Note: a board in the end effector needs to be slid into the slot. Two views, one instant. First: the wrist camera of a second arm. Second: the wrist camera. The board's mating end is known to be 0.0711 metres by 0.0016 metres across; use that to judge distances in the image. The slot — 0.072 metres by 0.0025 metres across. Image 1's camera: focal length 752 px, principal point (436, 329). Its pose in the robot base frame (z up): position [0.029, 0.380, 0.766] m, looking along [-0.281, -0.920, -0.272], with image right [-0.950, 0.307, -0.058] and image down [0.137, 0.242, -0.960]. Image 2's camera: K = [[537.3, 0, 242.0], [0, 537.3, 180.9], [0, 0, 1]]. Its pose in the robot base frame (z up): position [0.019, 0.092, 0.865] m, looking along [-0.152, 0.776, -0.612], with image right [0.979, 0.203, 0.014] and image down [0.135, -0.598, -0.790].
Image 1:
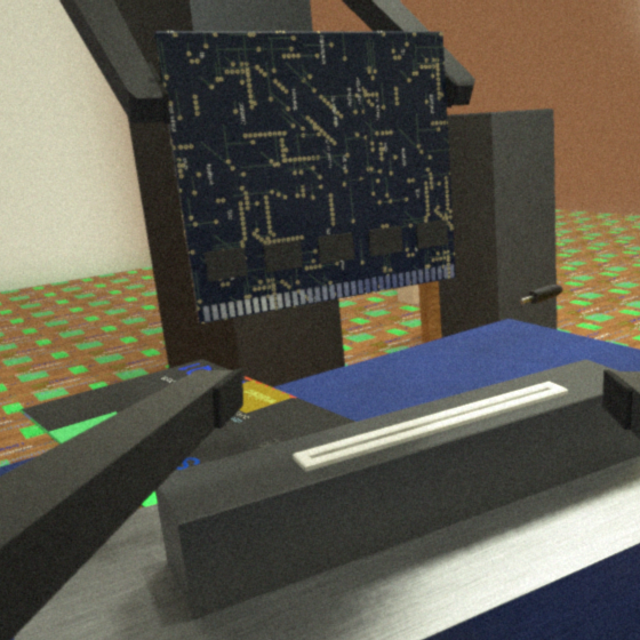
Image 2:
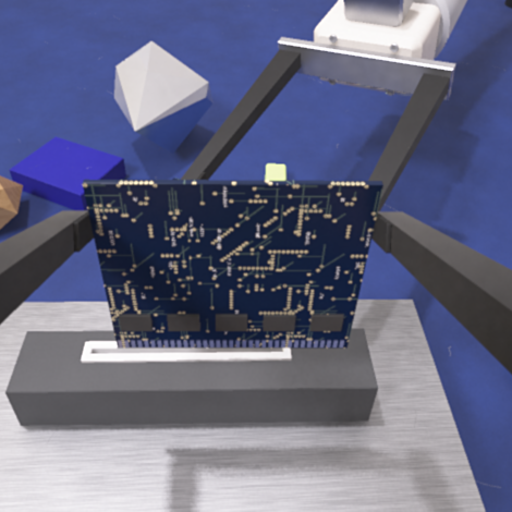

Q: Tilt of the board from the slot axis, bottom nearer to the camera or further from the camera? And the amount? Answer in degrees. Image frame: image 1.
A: 0°

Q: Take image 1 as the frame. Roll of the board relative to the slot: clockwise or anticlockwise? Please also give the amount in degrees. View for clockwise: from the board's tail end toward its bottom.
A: 1° clockwise

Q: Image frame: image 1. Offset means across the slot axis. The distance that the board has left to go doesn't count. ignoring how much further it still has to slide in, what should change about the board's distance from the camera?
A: make it closer

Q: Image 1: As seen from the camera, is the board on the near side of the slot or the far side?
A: far

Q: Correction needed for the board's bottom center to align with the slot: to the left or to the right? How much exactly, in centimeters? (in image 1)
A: 2.42 cm right

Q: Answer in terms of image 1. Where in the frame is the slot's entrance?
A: (441, 418)

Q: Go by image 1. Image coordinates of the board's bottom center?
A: (337, 298)

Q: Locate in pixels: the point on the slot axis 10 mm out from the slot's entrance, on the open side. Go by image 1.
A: (438, 382)

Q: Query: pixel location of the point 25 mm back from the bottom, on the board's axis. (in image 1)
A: (328, 201)

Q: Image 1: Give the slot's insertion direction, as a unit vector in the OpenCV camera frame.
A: [0.06, 0.96, 0.27]

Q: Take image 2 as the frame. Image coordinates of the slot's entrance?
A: (187, 349)

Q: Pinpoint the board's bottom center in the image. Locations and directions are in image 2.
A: (232, 346)

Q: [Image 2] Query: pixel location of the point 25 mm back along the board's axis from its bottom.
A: (233, 292)

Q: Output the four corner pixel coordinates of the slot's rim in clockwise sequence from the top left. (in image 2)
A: (93, 347), (280, 345), (281, 351), (92, 353)

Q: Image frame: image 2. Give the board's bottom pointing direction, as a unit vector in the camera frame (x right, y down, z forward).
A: [-0.01, 0.79, 0.61]

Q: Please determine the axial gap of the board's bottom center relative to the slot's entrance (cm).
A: 3.12

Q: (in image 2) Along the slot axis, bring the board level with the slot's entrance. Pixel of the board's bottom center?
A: (232, 400)

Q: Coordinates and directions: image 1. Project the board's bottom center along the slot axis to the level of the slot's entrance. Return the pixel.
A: (348, 410)
